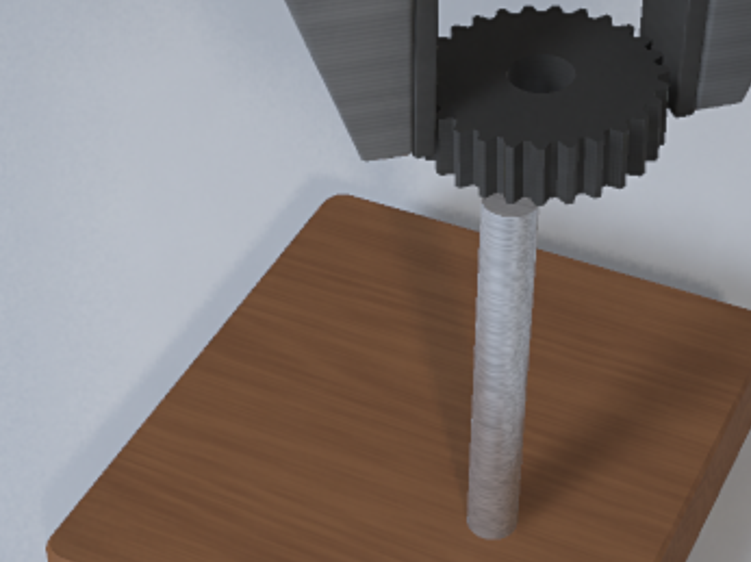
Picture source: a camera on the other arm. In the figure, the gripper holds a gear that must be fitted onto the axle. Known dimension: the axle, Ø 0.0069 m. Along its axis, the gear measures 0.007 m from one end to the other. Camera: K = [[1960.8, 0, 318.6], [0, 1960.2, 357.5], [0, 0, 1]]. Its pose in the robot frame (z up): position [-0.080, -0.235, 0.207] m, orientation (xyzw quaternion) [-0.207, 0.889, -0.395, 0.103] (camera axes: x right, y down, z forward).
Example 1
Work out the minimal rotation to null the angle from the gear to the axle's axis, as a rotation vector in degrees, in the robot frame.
[2, -2, 0]
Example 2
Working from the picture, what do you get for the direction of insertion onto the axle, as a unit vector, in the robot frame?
[0.00, 0.00, -1.00]
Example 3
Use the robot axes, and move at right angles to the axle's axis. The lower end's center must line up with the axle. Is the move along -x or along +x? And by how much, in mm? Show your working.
Move right ≈ -2.9 mm, along [-0.94, -0.34, 0.00]
Move farther from the camera ≈ 7.1 mm, along [0.34, -0.94, 0.00]
x: -2.9 × -0.94 + 7.1 × 0.34 = 5.1 mm
Answer: +x, 5.1 mm
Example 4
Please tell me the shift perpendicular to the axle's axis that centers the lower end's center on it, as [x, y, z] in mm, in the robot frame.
[5.2, -5.7, 0.0]
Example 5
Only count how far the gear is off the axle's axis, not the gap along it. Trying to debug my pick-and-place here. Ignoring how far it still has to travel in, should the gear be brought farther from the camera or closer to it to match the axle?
Farther
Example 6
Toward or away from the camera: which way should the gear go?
Away from the camera
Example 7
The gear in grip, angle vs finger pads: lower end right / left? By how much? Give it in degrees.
Right, 2 deg
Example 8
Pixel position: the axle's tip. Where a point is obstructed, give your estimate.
(510, 199)
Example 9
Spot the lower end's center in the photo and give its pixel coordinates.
(540, 129)
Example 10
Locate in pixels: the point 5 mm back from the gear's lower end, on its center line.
(541, 92)
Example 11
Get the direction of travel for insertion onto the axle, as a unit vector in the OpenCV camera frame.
[0.02, 0.74, 0.67]
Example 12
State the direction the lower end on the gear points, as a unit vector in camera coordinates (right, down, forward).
[0.06, 0.74, 0.67]
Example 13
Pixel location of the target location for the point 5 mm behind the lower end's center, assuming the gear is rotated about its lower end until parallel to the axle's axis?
(542, 92)
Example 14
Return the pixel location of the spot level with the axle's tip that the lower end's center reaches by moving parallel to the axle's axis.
(533, 237)
